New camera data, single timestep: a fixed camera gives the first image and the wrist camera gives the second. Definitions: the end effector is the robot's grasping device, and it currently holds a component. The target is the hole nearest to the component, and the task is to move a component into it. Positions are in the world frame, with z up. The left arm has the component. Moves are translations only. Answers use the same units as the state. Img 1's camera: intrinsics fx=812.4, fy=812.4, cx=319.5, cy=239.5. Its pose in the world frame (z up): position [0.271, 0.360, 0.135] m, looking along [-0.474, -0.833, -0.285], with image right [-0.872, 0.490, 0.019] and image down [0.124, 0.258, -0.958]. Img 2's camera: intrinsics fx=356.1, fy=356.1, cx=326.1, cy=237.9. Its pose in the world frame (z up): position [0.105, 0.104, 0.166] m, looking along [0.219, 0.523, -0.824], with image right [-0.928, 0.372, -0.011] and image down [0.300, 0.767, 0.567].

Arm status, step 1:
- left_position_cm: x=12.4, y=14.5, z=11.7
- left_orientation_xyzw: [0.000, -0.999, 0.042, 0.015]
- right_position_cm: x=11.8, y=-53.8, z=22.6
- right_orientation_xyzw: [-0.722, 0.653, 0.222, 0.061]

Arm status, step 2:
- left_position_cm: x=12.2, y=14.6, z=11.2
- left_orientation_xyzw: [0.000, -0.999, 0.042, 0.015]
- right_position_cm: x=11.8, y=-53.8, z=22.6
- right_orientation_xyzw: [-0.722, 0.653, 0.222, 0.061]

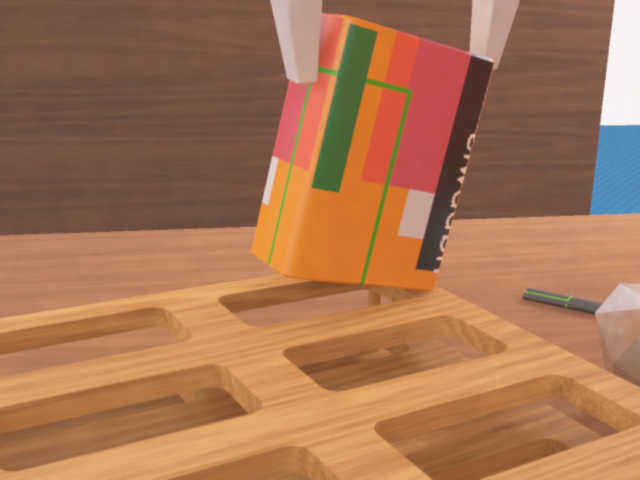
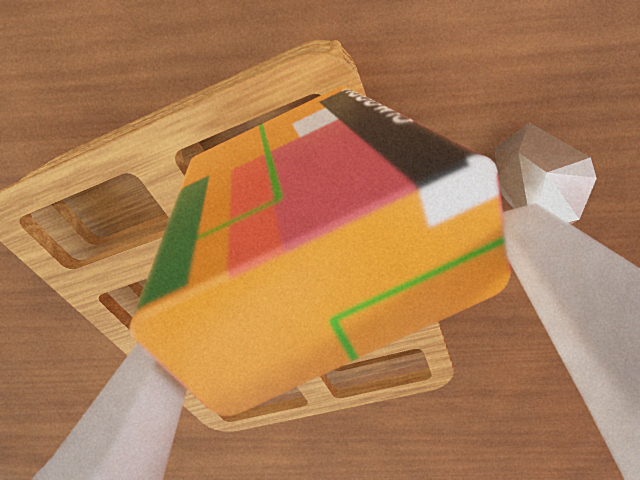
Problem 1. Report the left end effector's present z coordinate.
11.2
